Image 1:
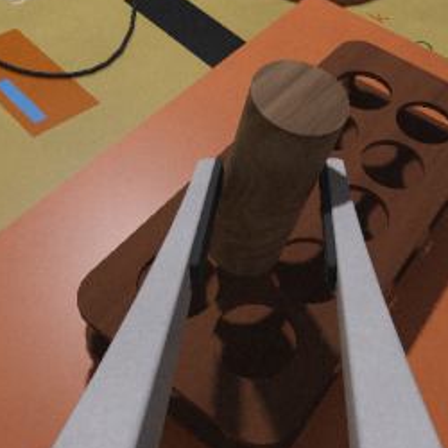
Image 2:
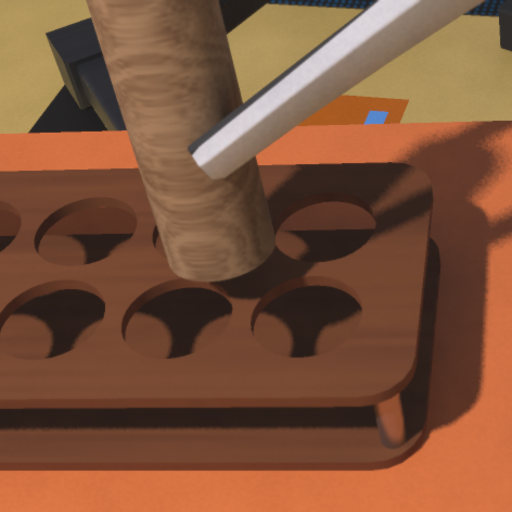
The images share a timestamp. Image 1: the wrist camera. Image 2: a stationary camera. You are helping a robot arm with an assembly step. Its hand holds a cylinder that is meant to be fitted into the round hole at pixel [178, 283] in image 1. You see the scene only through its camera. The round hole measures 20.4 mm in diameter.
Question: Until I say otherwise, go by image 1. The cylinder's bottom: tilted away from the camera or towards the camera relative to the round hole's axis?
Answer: Away

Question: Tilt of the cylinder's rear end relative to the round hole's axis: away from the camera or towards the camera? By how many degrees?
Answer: Towards, 3°

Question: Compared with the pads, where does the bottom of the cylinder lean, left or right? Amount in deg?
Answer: Left, 15°

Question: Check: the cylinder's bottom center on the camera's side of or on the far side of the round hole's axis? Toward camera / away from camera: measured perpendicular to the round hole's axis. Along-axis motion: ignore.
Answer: Far side

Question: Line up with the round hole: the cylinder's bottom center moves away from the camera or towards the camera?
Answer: Towards

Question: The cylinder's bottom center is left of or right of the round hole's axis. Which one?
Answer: Right
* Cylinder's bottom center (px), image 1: (244, 241)
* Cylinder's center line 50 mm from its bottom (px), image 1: (295, 108)
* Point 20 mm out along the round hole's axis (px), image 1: (177, 237)
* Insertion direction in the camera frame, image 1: [-0.12, 0.68, 0.72]
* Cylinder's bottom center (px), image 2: (222, 249)
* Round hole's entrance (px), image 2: (306, 315)
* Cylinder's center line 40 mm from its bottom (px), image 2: (165, 45)
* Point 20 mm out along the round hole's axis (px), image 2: (286, 233)
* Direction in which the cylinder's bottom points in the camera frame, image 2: [0.10, 0.78, 0.61]
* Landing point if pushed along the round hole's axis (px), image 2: (232, 283)
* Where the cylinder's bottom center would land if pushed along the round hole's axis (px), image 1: (242, 260)
